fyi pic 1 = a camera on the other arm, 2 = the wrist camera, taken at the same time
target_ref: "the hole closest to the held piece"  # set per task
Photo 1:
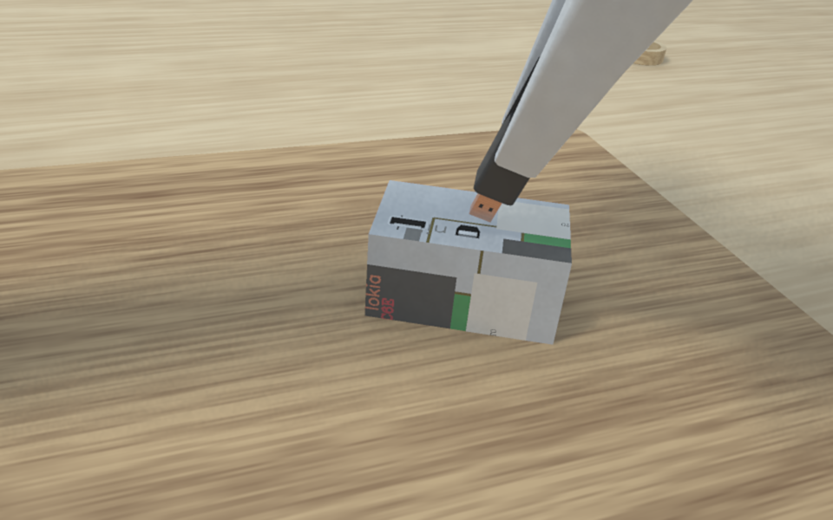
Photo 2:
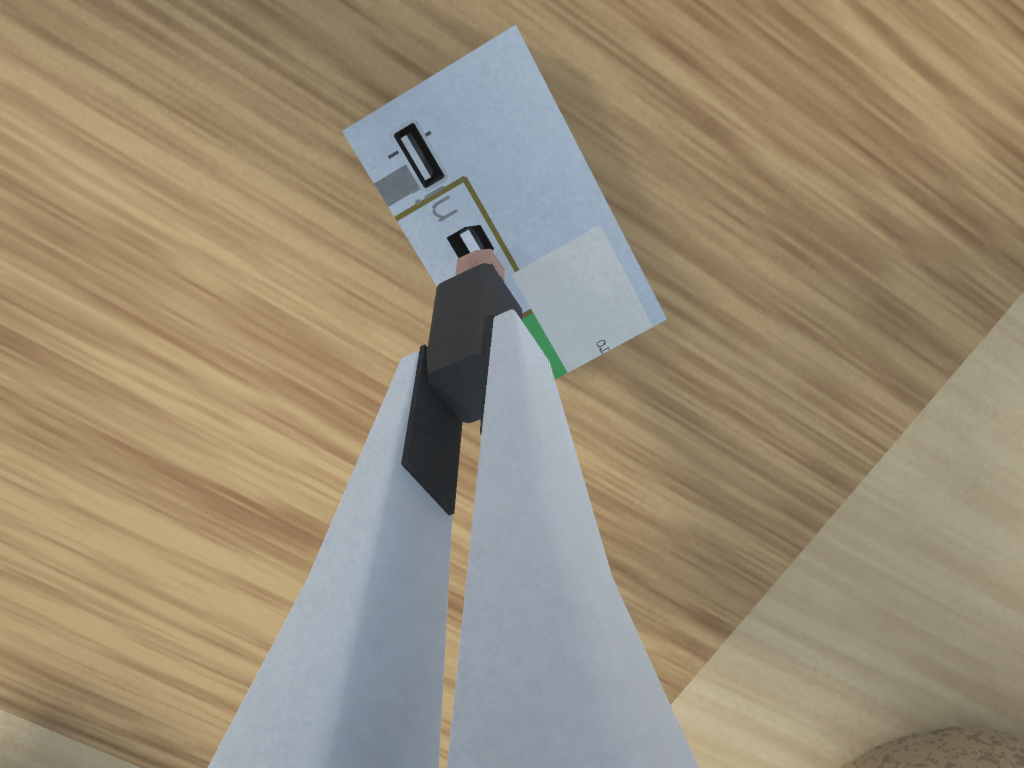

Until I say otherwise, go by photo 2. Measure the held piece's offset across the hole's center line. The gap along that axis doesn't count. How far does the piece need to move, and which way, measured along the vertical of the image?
3 mm toward the top

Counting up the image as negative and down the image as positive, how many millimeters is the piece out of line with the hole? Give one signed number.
+3 mm

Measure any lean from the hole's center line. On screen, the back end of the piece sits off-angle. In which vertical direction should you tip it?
Up

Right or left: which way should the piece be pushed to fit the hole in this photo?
It should be pushed to the left.

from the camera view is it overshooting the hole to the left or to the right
to the right

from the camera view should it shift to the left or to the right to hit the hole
to the left

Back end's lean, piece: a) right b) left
b

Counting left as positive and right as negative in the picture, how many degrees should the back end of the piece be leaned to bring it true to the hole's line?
-3°

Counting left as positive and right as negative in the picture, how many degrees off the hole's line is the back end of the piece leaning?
3°
